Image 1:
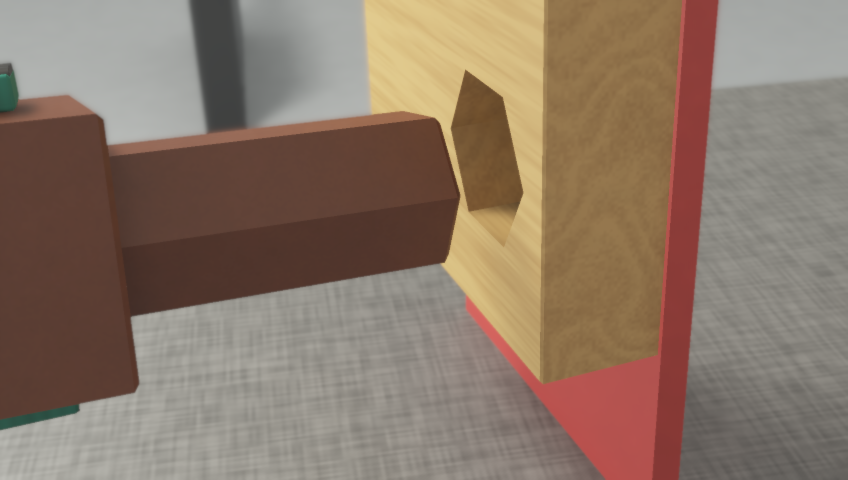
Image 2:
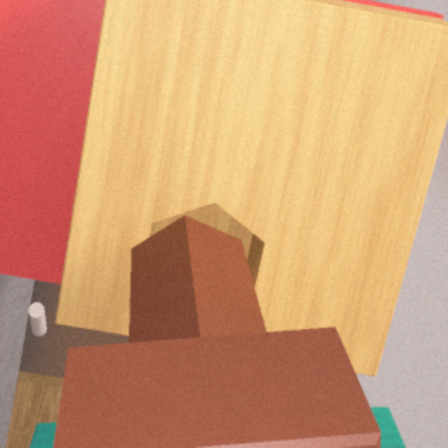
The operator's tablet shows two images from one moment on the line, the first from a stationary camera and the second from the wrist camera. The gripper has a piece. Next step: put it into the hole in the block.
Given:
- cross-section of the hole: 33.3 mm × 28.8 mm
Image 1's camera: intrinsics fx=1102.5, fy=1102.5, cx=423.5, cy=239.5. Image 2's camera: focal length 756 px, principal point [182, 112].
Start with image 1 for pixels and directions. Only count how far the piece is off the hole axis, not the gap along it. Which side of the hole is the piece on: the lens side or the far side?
the far side
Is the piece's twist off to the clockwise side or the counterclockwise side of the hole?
counterclockwise
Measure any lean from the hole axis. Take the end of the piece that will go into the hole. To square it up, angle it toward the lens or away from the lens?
Toward the lens
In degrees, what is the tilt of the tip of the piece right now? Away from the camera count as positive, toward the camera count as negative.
+4°
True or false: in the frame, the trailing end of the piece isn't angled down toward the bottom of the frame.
True
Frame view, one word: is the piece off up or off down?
down
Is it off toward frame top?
No
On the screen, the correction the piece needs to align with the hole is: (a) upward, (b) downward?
(a) upward
